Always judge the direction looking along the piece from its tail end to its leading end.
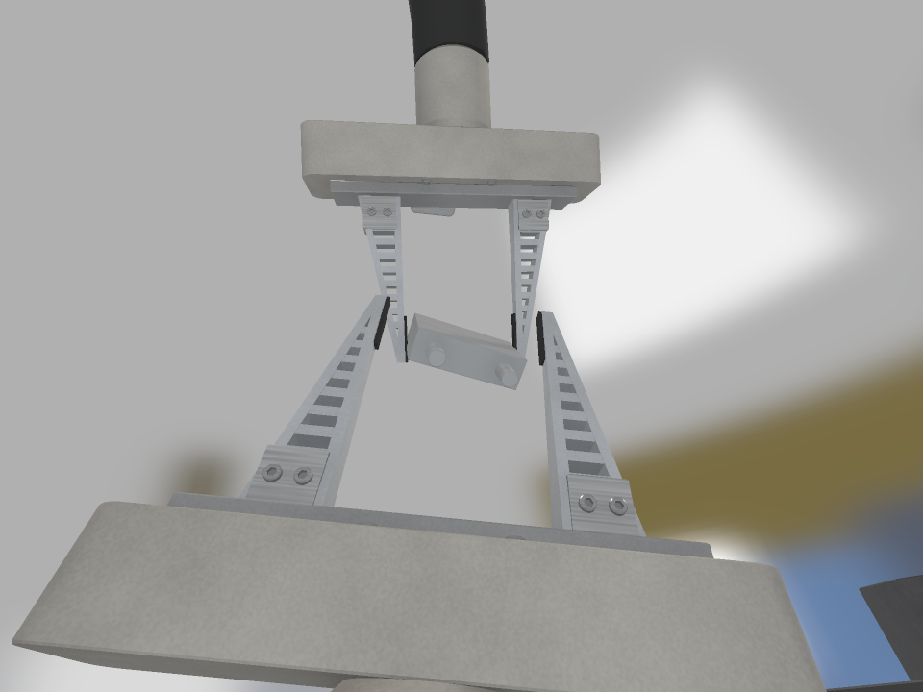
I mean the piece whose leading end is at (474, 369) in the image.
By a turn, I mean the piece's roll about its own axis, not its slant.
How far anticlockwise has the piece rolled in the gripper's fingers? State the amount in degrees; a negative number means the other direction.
19
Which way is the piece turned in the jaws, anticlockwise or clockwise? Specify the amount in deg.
anticlockwise, 19 deg
